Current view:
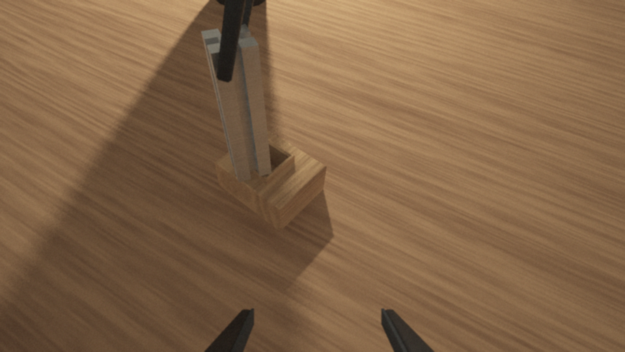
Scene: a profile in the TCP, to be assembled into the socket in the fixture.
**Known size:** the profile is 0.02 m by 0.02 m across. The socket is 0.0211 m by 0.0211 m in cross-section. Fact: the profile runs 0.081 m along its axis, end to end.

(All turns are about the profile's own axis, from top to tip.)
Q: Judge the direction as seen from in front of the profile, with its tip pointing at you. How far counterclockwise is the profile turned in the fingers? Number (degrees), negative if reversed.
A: -21
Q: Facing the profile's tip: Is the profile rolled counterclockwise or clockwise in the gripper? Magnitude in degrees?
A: 21 degrees clockwise
